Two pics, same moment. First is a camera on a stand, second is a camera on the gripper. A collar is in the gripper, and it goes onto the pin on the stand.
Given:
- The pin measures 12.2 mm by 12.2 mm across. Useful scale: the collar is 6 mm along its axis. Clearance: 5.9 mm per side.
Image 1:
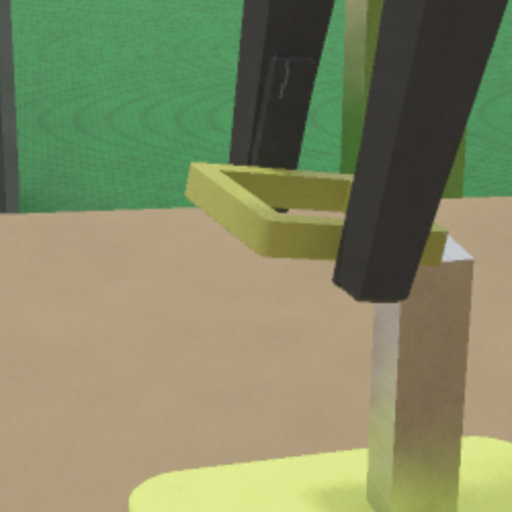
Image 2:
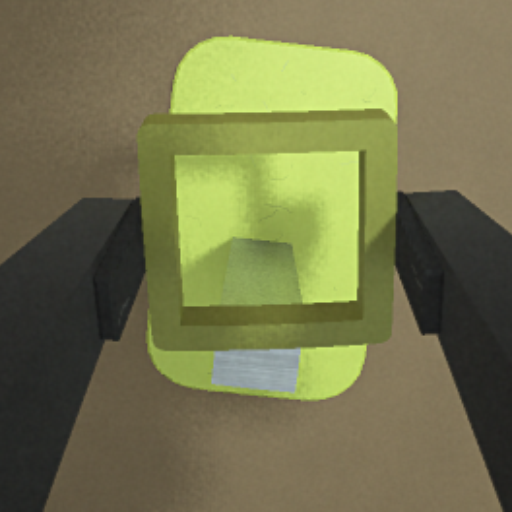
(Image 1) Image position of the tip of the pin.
(424, 248)
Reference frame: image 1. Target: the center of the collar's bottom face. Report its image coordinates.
(309, 230)
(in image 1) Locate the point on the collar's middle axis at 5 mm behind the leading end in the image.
(315, 200)
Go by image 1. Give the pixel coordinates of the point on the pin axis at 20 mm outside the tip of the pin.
(430, 130)
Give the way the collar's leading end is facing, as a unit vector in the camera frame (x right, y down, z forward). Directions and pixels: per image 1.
[-0.17, 0.94, 0.29]
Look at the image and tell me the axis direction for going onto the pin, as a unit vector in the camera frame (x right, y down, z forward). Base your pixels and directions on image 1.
[0.00, 0.92, 0.38]
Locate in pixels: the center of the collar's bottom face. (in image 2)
(268, 226)
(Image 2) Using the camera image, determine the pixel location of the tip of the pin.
(257, 351)
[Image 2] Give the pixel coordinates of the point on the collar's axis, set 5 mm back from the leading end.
(270, 241)
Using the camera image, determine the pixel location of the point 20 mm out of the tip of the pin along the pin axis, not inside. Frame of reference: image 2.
(256, 408)
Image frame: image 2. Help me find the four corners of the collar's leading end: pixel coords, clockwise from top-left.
(142, 113), (389, 107), (384, 322), (157, 329)
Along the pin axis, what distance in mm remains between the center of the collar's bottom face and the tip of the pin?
5 mm
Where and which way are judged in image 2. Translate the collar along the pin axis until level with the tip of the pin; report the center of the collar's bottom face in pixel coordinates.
(268, 219)
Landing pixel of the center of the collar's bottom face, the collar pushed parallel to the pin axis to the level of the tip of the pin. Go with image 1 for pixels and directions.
(308, 261)
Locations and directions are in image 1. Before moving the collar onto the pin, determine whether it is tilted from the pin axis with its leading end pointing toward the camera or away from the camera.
Toward
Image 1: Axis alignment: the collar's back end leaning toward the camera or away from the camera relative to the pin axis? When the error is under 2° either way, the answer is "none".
Away
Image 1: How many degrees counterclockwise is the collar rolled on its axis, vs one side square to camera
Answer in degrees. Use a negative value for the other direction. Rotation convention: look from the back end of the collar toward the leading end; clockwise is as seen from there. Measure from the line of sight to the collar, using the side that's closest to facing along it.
28.6
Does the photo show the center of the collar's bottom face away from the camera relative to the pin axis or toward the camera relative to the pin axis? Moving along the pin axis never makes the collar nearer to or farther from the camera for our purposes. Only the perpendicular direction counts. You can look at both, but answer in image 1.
Toward
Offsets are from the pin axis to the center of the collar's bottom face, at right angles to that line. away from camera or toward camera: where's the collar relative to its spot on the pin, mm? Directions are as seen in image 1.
toward camera, 7 mm
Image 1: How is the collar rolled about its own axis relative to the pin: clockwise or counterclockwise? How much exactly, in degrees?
Counterclockwise, 7.9°
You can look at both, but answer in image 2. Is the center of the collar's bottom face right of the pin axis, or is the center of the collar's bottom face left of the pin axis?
Right
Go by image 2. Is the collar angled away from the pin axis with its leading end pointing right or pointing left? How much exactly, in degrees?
Left, 1.4°
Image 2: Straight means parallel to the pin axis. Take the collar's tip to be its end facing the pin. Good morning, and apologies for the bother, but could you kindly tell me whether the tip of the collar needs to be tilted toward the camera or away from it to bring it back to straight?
Away
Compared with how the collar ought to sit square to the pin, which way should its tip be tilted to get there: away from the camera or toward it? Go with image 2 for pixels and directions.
Away from the camera
